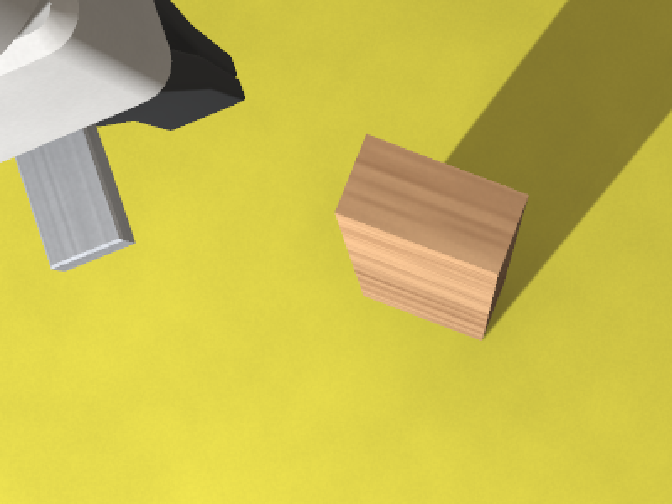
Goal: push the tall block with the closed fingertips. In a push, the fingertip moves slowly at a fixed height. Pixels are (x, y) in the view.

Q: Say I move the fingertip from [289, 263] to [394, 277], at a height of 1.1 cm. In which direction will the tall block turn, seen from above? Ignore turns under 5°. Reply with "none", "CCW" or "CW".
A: none
